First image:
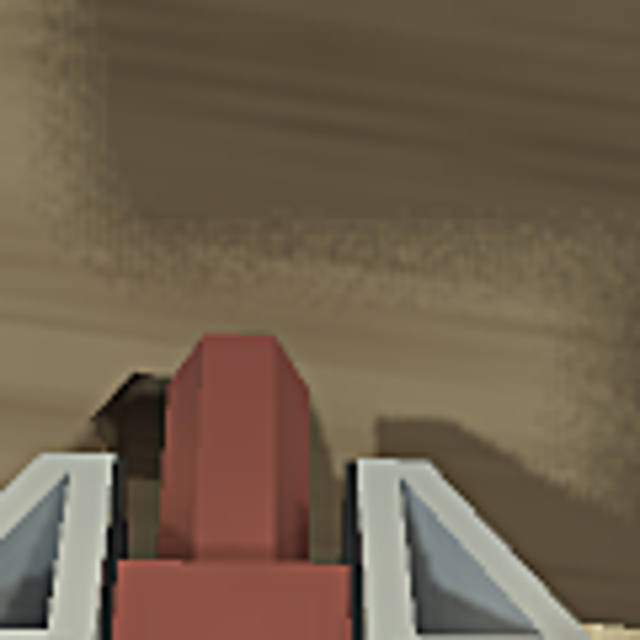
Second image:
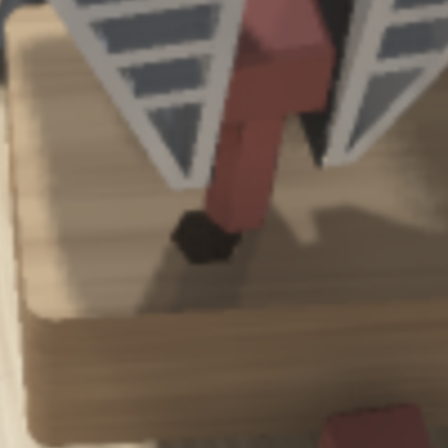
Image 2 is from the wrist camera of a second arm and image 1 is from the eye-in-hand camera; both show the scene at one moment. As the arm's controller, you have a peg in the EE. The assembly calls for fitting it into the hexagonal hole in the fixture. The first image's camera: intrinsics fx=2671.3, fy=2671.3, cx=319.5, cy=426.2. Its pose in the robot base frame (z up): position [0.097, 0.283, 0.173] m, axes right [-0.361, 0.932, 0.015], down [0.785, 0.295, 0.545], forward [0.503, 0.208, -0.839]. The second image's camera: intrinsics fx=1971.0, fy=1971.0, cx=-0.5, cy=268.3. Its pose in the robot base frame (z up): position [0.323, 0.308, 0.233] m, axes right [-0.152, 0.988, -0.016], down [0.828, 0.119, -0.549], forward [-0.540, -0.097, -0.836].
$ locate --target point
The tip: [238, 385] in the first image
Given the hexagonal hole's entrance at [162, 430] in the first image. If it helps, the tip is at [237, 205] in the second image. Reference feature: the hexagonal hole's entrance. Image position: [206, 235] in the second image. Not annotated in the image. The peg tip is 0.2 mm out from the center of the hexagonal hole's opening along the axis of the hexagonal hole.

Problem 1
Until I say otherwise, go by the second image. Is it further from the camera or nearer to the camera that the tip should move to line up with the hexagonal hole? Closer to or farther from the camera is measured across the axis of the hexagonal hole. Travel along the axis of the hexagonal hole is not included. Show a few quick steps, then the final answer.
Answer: The second image: tip at [237, 205], hexagonal hole at [206, 235]
The first image: tip at [238, 385], hexagonal hole at [162, 430]
Let g be the gap along the axis, d the offset away from the second image's camera, and s the offset to the right in the second image
s ≈ 3.2 mm
In the second image it looks 4.2 mm out along the axis: 0.57 g + 0.82 d - 0.01 s = 4.2
In the first image it looks -3.1 mm out along the axis: 0.55 g - 0.8 d + 0.25 s = -3.1
Solving: g = 0.2 mm, d = 5.0 mm
Answer: nearer
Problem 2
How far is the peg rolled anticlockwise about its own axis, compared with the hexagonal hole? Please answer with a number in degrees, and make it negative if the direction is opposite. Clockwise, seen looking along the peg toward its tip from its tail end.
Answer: 7
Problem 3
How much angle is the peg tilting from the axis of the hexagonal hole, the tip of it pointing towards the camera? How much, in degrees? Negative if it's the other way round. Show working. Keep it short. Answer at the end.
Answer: If it were straight, the peg would be seen about 36° from end-on
It's seen about 34° from end-on
Its tail end leans 36 - 34 = 2° nearer to the camera, so its tip points further from the camera
Answer: -2
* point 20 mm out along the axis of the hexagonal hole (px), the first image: [149, 623]
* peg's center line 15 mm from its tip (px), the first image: [234, 528]
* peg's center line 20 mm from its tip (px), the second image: [252, 108]
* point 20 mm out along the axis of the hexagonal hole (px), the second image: [219, 137]
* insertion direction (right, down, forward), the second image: [0.02, 0.55, 0.84]
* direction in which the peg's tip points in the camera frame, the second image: [0.02, 0.53, 0.85]
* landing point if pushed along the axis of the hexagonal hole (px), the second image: [237, 206]
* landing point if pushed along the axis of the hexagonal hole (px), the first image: [238, 384]
